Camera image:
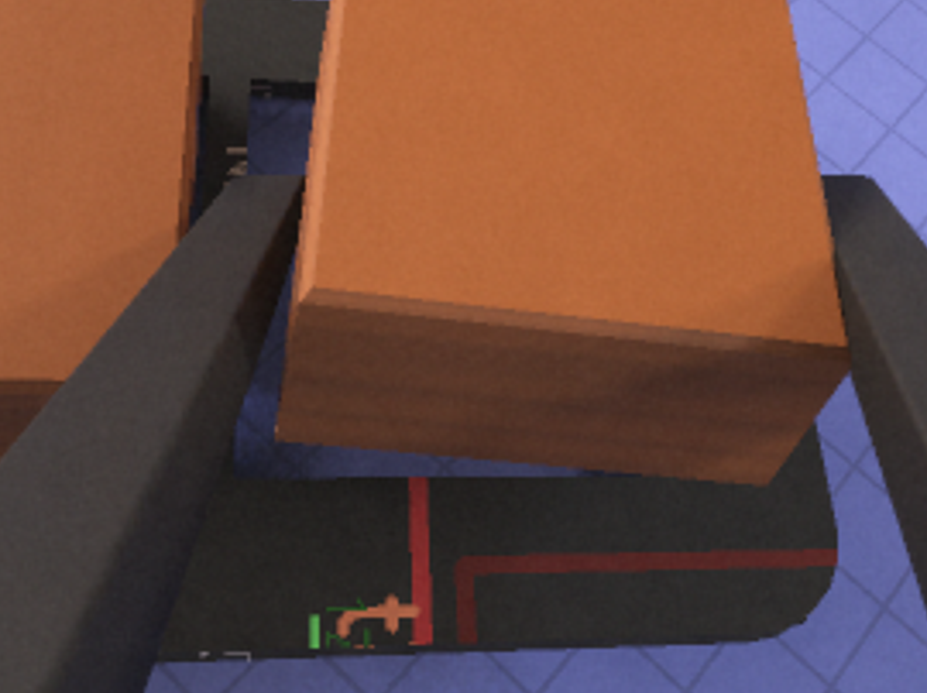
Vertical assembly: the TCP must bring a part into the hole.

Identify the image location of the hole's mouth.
(463, 266)
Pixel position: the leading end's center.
(524, 262)
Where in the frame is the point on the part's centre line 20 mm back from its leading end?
(572, 133)
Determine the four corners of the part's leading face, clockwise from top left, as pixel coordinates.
(327, 75), (709, 128), (753, 480), (284, 437)
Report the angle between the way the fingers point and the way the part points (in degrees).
63°
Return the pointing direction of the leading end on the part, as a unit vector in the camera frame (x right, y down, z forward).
[-0.23, 0.66, 0.72]
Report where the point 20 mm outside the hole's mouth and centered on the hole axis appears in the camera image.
(498, 167)
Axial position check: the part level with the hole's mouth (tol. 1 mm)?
No
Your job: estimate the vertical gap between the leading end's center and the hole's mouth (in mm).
12 mm
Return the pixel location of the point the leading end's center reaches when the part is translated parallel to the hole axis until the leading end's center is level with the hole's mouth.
(502, 315)
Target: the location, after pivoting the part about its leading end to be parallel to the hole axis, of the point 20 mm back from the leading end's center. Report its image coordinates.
(570, 153)
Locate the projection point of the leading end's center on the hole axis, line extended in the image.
(483, 211)
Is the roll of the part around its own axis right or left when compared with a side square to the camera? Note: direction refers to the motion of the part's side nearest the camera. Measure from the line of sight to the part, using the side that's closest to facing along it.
Right
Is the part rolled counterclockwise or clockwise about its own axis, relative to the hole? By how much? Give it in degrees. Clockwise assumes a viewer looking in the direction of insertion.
Clockwise, 5°
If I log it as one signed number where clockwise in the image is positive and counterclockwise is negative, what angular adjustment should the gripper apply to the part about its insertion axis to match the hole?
-5°
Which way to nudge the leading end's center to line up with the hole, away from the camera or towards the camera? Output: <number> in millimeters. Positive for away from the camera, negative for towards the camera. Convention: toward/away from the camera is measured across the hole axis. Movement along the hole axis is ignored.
4
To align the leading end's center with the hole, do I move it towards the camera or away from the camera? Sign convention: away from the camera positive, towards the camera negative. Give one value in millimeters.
4
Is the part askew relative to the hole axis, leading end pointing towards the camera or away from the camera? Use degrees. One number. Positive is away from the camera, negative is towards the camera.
-6
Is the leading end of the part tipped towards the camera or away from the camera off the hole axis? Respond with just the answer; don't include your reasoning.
Towards
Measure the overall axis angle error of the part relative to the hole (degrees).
6°
